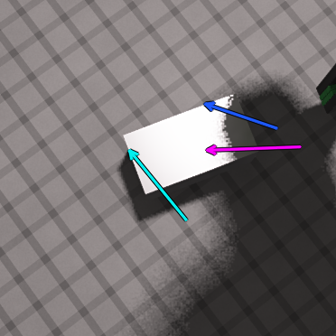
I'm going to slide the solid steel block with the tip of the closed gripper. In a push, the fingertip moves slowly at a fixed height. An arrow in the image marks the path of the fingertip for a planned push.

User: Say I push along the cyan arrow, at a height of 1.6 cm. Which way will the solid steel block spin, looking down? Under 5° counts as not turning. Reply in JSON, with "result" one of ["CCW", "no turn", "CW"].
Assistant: {"result": "CW"}
